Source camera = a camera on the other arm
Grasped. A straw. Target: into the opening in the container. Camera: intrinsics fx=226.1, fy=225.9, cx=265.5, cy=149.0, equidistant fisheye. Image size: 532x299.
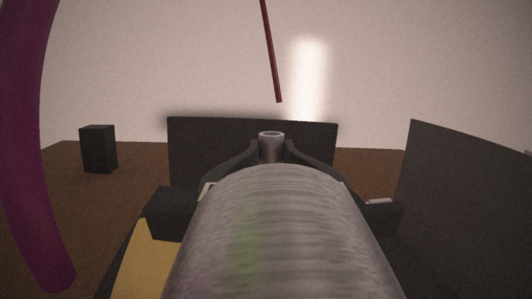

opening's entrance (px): (271, 133)
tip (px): (279, 102)
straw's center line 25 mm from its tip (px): (274, 69)
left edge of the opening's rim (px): (262, 133)
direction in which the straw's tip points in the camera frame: [0.15, 0.98, 0.13]
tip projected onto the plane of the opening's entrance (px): (278, 134)
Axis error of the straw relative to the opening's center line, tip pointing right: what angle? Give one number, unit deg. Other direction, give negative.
9
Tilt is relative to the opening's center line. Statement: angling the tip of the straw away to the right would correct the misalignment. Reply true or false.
false
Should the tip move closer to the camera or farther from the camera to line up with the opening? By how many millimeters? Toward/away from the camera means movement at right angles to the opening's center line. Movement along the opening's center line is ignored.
Hard to tell from this view: probably between 3.0 mm closer and 12.0 mm farther. A closer look or another angle would help.
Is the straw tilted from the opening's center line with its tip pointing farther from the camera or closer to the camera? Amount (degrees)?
8° closer
